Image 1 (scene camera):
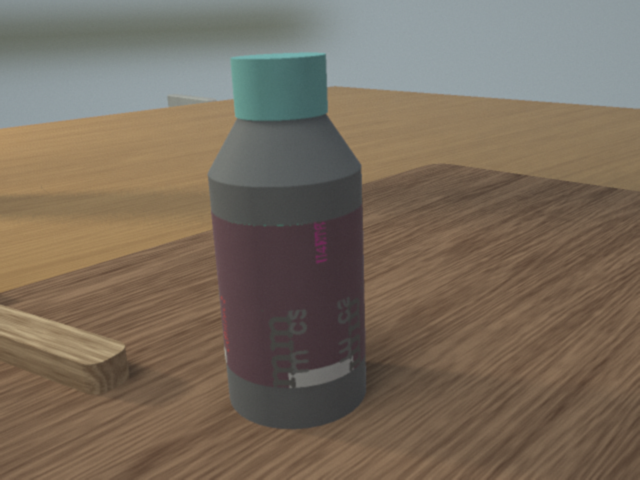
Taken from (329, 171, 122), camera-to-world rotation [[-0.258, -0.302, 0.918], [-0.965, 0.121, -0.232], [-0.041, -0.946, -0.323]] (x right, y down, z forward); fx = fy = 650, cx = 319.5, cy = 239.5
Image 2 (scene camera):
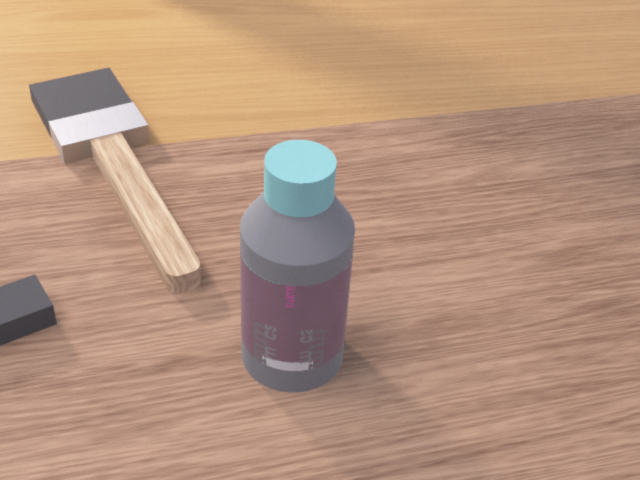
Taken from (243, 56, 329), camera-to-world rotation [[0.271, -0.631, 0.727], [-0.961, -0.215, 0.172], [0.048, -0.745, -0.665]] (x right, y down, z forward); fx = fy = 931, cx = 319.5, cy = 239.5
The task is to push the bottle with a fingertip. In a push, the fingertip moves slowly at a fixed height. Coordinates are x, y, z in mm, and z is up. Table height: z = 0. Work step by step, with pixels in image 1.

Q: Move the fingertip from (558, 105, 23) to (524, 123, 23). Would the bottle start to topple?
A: Center of mass: (290, 259)
Path: (341, 281) to (319, 324)
The push is 23 mm up, and the edge of the base is 24 mm past the center of mass.
Tipping takes table friction over about 1.0, and most tables have less.
Answer: No
